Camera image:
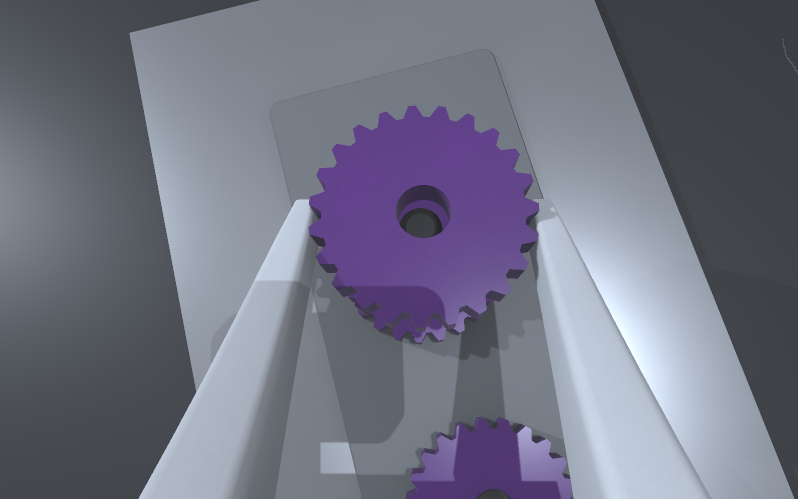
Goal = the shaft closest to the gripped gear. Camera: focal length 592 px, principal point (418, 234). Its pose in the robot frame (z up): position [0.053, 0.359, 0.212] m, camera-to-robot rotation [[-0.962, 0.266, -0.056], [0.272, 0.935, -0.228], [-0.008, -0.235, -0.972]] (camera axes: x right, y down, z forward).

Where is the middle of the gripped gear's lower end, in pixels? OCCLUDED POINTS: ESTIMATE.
(423, 224)
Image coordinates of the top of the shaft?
(420, 227)
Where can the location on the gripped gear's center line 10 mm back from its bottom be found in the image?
(423, 213)
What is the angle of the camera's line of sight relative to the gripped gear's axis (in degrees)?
15
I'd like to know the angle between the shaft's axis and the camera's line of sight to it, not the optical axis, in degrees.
14
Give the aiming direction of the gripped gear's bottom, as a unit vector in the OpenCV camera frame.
[0.01, 0.24, 0.97]
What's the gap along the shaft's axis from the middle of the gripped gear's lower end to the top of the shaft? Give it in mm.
Unclear when looking along the axis: probably 0 to 8 mm. A side view would settle it.
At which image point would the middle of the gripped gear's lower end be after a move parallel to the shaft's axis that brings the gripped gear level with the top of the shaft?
(423, 228)
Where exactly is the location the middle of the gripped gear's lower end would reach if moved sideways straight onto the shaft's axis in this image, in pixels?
(420, 222)
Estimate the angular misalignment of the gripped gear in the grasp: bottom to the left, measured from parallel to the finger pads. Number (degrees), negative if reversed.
0
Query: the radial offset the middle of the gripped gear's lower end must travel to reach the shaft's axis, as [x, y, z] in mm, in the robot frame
[0.7, -0.6, 0.0]
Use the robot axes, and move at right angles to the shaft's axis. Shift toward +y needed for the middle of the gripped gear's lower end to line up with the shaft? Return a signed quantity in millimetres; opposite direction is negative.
-1
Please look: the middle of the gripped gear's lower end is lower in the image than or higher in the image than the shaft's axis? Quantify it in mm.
0 mm
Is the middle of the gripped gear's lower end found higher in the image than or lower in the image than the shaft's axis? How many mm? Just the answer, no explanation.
0 mm
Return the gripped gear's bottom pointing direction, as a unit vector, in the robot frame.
[0.00, 0.01, -1.00]
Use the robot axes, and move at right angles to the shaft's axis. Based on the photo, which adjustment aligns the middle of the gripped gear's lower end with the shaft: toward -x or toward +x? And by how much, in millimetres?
1 mm +x
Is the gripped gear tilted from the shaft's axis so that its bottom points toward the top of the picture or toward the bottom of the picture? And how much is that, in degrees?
1° down
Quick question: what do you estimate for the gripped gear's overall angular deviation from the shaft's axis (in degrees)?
1
